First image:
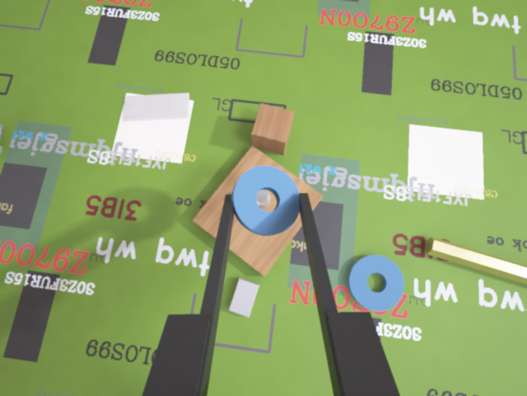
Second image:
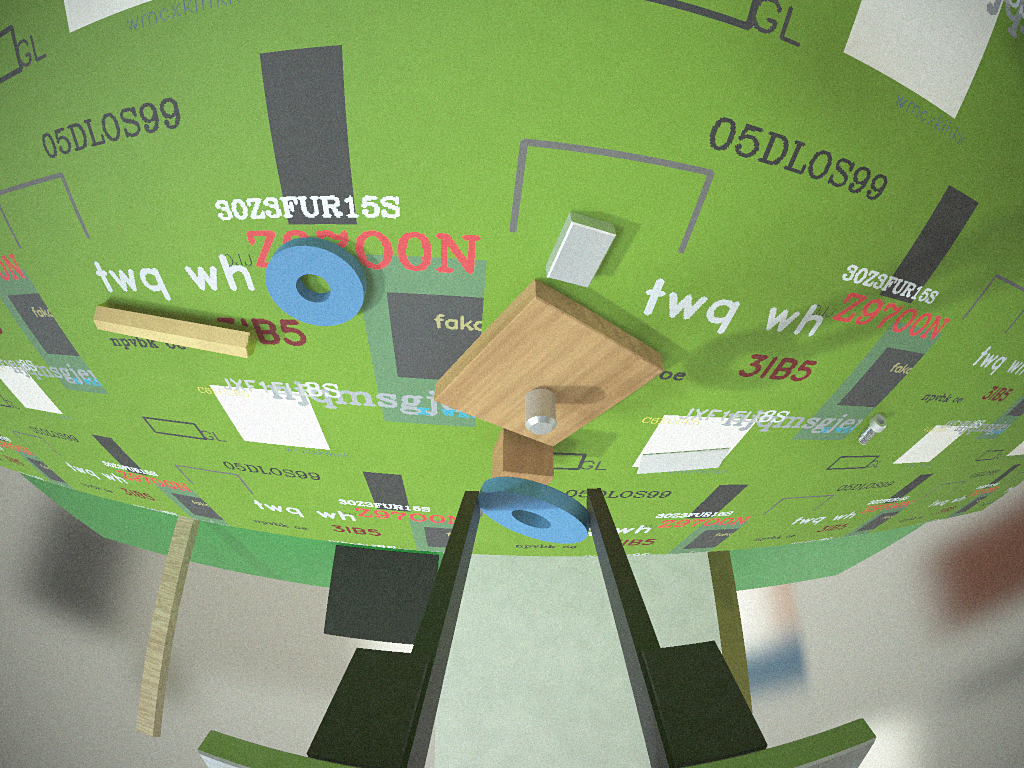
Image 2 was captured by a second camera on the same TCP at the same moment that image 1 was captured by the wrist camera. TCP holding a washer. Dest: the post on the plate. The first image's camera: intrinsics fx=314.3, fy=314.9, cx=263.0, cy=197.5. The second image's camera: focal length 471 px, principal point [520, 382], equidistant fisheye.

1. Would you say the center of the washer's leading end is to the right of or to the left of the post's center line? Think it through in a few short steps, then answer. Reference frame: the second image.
Leading end at [536, 505], post at [541, 428]
Gap along the axis ≈ 42.7 mm
Pushed straight on, it lands at [533, 411]
Its miss has a component of 6.9 px to the left
Scale that way ≈ 2.33 px/mm
Offset = 6.9 / 2.33 = 3.0 mm
Final answer: left
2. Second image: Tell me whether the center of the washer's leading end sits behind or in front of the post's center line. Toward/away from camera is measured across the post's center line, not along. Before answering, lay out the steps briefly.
The second image: leading end at [536, 505], post at [541, 428]
The first image: leading end at [265, 201], post at [261, 195]
Let g be the gap along the axis, d the offset away from the second image's camera, and s the offset to the right in the second image
s ≈ -3.0 mm
In the second image it looks 28.5 mm out along the axis: 0.84 g + 0.54 d = 28.5
In the first image it looks -3.7 mm out along the axis: 0.23 g + 0.97 d + 0.06 s = -3.7
Solving: g = 42.8 mm, d = -13.8 mm
Final answer: in front
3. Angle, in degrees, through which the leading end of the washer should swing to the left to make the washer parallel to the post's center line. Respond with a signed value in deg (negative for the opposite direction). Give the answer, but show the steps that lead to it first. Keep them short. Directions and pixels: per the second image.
Leading end at [536, 505]
10 mm back along its center line: [527, 529]
If it were straight, that would be at [536, 530]
The difference has a component of 9.2 px to the left
At about 2.77 px/mm, that's 9.2 / 2.77 = 3.3 mm
Its rear end leans asin(3.3 / 10) = 19° that way, so its leading end points to the right
Final answer: 19
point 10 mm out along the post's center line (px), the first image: [260, 192]
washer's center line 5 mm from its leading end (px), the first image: [267, 199]
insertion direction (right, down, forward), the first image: [0.01, 0.22, 0.97]
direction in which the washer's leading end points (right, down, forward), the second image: [0.32, -0.76, 0.56]
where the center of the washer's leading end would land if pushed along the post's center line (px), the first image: [265, 213]
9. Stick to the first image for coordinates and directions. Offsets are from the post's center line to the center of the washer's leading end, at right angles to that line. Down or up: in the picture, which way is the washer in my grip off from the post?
down
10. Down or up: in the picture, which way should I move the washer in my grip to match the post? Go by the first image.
up
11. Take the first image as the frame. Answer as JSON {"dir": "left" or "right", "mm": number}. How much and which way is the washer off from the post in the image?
{"dir": "right", "mm": 3.4}
